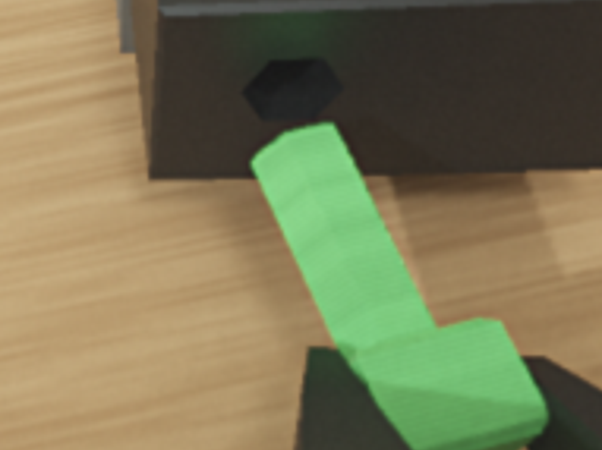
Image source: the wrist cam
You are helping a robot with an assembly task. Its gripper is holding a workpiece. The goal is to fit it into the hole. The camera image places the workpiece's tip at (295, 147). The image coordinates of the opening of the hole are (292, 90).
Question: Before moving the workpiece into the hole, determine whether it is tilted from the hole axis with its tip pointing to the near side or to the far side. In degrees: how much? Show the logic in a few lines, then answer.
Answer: If it were straight, the workpiece would be seen about 49° from end-on
It's seen about 67° from end-on
Its rear end leans 67 - 49 = 18° to the far side, so its tip points to the near side
So: near side, 18°
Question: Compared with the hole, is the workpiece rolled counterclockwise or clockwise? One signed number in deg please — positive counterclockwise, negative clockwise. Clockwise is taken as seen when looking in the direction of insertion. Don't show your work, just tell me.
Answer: -5
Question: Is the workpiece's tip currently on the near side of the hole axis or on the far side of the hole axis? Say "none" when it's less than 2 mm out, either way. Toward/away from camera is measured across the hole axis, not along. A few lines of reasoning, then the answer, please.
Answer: Tip at (295, 147), hole at (292, 90)
Gap along the axis ≈ 4.7 mm
Pushed straight in, it lands at (288, 112)
Its miss has a component of 20.4 px to the far side
Scale that way ≈ 7.01 px/mm
Offset = 20.4 / 7.01 = 2.9 mm
So: far side
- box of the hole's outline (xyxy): [243, 58, 342, 121]
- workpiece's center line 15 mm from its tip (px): (362, 286)
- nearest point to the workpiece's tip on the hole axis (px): (299, 126)
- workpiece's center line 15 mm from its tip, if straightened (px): (319, 273)
